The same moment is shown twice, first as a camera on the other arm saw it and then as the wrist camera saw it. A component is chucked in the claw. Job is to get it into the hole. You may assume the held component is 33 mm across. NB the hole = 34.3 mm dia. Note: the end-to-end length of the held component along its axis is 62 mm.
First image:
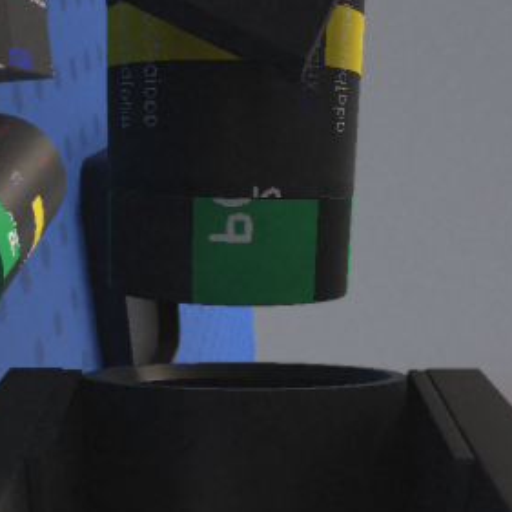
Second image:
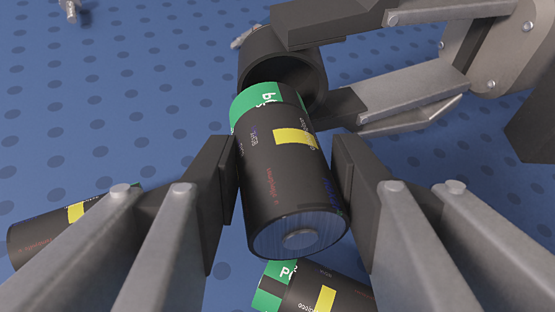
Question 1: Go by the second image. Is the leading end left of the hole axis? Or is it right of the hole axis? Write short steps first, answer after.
Leading end at [266, 112], hole at [283, 92]
Gap along the axis ≈ 10.9 mm
Pushed straight in, it lands at [265, 97]
Its miss has a component of 17.6 px left
Scale that way ≈ 2.16 px/mm
Offset = 17.6 / 2.16 = 8.1 mm
So: Left
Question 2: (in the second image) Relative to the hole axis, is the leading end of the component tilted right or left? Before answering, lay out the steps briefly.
Leading end at [266, 112]
50 mm back along its center line: [292, 208]
If it were straight, that would be at [272, 212]
The difference has a component of 20.1 px right
At about 2.96 px/mm, that's 20.1 / 2.96 = 6.8 mm
Its back end leans asin(6.8 / 50) = 8° that way, so its leading end points left
So: Left
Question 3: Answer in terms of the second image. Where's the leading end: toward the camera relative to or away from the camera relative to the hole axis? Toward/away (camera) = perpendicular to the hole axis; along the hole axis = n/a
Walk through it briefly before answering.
The second image: leading end at [266, 112], hole at [283, 92]
The first image: leading end at [228, 290], hole at [244, 373]
Let g be the gap along the axis, d the offset away from the second image's camera, and s the offset to the right in the second image
s ≈ -8.1 mm
In the second image it looks 7.8 mm out along the axis: 0.62 g + 0.78 d + 0.04 s = 7.8
In the first image it looks 11.6 mm out along the axis: 1.0 g - 0.01 d - 0.08 s = 11.6
Solving: g = 11.0 mm, d = 1.7 mm
So: Away
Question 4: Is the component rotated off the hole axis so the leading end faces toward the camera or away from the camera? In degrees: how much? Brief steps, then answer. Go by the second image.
If it were straight, the component would be seen about 42° from end-on
It's seen about 41° from end-on
Its back end leans 42 - 41 = 1° toward the camera, so its leading end points away from the camera
So: Away, 1 degree
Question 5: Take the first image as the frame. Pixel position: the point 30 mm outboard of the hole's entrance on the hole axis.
[245, 138]
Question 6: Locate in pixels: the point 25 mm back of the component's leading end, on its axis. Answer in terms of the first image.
[232, 99]
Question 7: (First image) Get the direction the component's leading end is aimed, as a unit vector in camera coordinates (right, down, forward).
[-0.02, 0.97, 0.26]
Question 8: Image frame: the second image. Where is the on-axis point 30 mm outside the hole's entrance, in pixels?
[288, 140]
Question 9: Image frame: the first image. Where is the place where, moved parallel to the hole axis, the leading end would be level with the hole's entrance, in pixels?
[228, 368]
